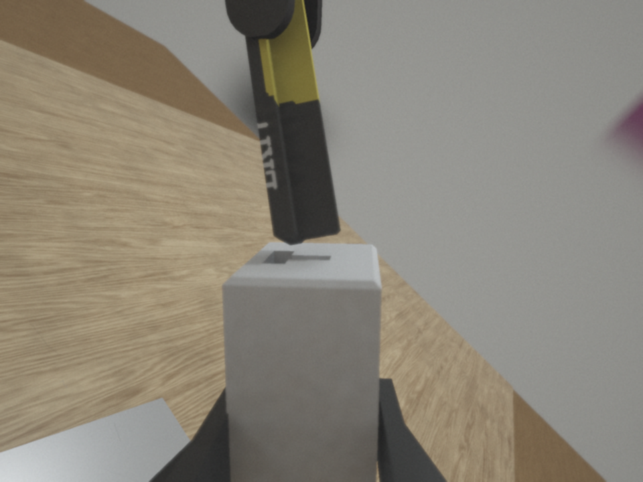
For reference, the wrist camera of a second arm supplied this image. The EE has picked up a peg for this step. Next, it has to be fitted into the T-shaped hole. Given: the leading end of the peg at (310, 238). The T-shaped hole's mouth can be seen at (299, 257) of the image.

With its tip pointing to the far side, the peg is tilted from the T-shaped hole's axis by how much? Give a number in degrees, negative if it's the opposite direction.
-18

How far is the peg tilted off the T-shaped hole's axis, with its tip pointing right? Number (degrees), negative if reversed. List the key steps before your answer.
Tip at (310, 238)
30 mm back along its center line: (286, 83)
If it were straight, that would be at (310, 64)
The difference has a component of 24.3 px left
At about 5.57 px/mm, that's 24.3 / 5.57 = 4.4 mm
Its back end leans asin(4.4 / 30) = 8° that way, so its tip points right
Answer: +8
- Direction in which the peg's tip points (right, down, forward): [0.15, 0.98, -0.13]
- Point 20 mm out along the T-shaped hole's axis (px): (298, 144)
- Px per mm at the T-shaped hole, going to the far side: 1.2
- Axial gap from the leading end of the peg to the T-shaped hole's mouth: 3.3 mm
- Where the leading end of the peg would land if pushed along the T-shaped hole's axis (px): (310, 256)
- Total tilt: 20°
